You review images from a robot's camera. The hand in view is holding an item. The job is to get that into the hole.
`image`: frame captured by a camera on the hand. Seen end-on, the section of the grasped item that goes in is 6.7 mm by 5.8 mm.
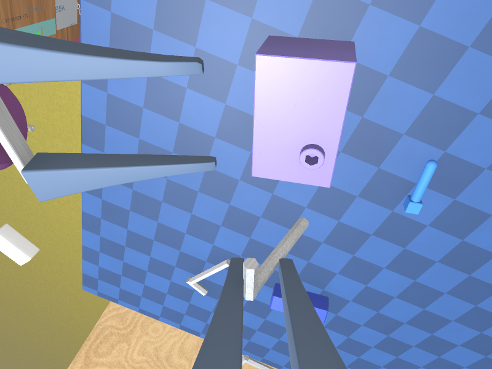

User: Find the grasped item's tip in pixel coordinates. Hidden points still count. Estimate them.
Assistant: [304, 221]

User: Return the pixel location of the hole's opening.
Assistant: [311, 159]

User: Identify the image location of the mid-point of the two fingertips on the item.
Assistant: [261, 262]

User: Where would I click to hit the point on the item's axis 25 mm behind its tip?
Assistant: [282, 249]

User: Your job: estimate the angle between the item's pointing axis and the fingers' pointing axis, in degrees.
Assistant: 38

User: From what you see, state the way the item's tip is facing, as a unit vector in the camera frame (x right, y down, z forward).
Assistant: [0.57, -0.49, 0.66]

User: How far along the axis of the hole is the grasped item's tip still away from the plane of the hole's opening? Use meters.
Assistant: 0.0011 m

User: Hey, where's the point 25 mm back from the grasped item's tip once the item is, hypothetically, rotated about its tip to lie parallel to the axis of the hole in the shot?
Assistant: [299, 254]

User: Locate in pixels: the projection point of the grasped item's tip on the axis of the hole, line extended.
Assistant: [311, 160]

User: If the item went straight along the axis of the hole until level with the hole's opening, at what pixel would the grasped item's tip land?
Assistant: [304, 220]

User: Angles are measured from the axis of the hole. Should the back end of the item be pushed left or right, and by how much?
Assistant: Right, 21°

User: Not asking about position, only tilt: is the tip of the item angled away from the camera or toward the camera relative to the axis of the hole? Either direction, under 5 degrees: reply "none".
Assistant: none

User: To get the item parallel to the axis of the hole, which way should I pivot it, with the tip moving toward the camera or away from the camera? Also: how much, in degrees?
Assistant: 0 degrees

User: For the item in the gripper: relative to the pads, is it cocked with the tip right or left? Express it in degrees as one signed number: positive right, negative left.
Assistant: +34

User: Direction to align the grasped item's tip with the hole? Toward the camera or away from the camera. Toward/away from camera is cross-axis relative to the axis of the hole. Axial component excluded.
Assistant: Toward

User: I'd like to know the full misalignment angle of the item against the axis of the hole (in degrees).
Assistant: 21
